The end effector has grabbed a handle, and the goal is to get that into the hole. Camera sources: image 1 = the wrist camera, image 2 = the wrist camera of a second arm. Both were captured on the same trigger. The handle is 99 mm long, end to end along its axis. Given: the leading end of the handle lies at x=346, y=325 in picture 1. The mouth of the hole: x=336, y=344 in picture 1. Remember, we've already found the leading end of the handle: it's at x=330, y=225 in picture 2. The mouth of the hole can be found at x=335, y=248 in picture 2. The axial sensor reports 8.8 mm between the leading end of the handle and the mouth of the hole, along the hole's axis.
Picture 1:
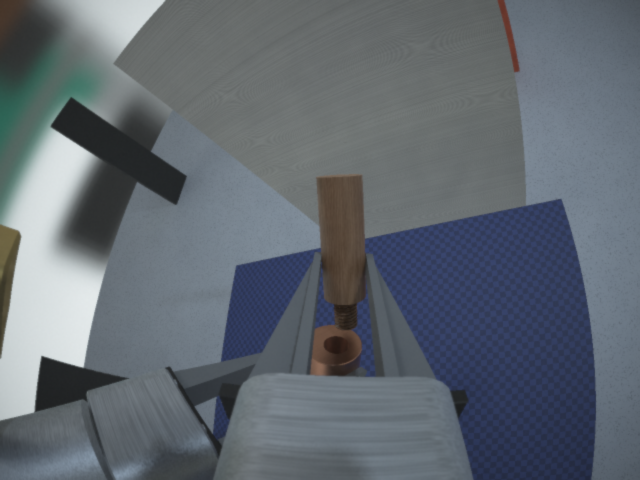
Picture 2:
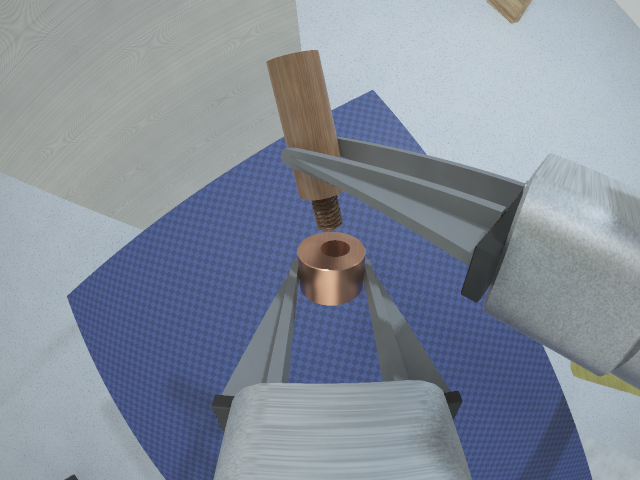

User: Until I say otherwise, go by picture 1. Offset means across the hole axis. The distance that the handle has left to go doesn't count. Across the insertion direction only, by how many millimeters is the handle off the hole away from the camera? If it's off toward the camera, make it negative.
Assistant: +10.7 mm

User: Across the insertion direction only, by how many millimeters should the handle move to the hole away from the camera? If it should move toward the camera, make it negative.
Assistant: -10.7 mm

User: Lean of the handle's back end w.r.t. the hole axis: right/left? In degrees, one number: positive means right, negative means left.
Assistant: -5

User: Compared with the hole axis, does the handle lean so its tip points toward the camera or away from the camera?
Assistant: Toward

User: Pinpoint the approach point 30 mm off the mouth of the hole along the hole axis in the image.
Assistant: x=338, y=309

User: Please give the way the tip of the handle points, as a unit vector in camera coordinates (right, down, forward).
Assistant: [0.06, 0.96, 0.28]

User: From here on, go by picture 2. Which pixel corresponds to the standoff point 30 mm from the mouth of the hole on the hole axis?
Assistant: x=335, y=201

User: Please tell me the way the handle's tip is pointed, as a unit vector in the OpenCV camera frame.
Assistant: [0.20, 0.84, 0.50]

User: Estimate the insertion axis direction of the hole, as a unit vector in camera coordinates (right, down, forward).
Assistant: [0.01, 0.82, 0.57]

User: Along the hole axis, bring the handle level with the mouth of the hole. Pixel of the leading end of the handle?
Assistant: x=330, y=237

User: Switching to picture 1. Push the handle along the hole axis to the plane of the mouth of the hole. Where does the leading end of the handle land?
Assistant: x=345, y=334

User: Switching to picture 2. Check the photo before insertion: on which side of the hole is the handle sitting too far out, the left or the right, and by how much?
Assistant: The left, 3.2 mm

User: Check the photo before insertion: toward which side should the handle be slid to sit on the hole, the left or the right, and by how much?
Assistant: The right, 3.2 mm

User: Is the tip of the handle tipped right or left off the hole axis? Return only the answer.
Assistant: Right

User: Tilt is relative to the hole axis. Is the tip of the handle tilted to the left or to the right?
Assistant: The tip is tilted to the right.
